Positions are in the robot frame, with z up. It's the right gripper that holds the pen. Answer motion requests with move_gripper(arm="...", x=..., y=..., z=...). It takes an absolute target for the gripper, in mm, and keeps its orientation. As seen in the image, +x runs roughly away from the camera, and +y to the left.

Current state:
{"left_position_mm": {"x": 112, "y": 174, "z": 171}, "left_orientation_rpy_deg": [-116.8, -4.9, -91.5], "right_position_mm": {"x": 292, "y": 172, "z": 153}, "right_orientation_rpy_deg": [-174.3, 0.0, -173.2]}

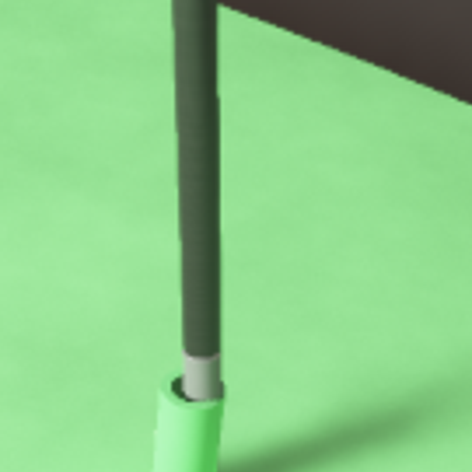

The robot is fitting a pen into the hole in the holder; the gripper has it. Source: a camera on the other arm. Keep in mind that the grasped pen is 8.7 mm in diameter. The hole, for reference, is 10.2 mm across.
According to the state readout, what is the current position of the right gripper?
{"x": 292, "y": 172, "z": 153}
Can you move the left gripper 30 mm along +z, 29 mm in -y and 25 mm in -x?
move_gripper(arm="left", x=87, y=145, z=201)
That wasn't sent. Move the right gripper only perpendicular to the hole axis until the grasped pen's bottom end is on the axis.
move_gripper(arm="right", x=294, y=174, z=153)
